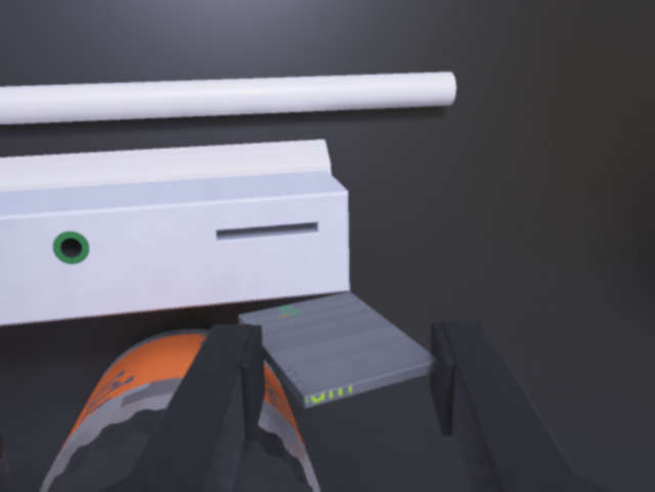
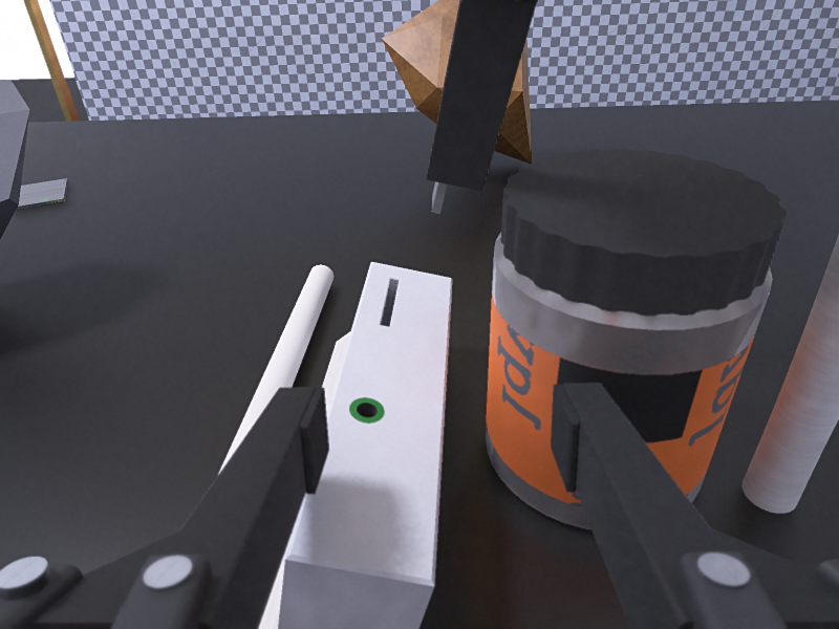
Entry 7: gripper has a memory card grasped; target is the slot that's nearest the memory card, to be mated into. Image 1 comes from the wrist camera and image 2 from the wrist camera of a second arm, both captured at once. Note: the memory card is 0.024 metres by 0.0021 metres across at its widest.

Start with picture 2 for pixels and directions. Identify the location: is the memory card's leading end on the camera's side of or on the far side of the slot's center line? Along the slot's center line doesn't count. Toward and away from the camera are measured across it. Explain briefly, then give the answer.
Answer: Picture 2: leading end at [435, 204], slot at [390, 300]
Picture 1: leading end at [296, 307], slot at [268, 231]
Let g be the gap along the axis, d the offset away from picture 2's camera, and s the offset to the right in picture 2
s ≈ 6.8 mm
In picture 2 it looks 26.8 mm out along the axis: 0.83 g + 0.56 d - 0.01 s = 26.8
In picture 1 it looks -0.2 mm across the axis (right is positive): 0.95 d - 0.31 s = -0.2
Solving: g = 31.0 mm, d = 2.0 mm
So: Far side
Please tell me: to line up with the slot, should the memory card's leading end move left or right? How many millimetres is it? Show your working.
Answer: Leading end at [435, 204], slot at [390, 300]
Gap along the axis ≈ 31.0 mm
Pushed straight in, it lands at [414, 301]
Its miss has a component of 23.5 px right
Scale that way ≈ 3.48 px/mm
Offset = 23.5 / 3.48 = 6.8 mm
So: Left, 6.8 mm
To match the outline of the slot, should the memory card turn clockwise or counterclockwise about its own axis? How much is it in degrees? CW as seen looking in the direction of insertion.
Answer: 0°
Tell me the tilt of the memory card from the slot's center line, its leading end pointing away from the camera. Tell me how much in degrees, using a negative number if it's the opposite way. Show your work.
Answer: If it were straight, the memory card would be seen about 66° from end-on
It's seen about 80° from end-on
Its rear end leans 80 - 66 = 14° away from the camera, so its leading end points towards the camera
So: -14
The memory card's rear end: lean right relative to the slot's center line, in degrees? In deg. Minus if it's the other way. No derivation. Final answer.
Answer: 1
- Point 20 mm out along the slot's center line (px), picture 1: [278, 258]
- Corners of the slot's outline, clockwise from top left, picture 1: [216, 230], [317, 222], [318, 233], [217, 241]
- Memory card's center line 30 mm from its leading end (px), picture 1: [369, 377]
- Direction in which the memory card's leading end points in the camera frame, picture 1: [-0.42, -0.29, 0.86]
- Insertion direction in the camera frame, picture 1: [-0.19, -0.31, 0.93]
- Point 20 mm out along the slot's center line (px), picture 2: [402, 239]
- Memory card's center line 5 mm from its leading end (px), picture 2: [440, 185]
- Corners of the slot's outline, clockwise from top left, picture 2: [390, 277], [399, 279], [389, 326], [380, 324]
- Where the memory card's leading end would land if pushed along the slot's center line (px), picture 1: [277, 257]
